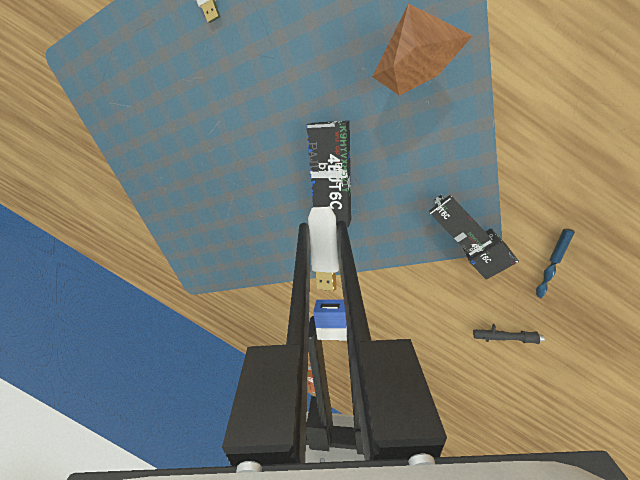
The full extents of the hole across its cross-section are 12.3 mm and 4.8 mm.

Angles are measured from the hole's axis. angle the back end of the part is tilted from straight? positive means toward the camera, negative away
-17°
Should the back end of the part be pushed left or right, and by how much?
Left, 2°
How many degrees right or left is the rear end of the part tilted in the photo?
2° right.
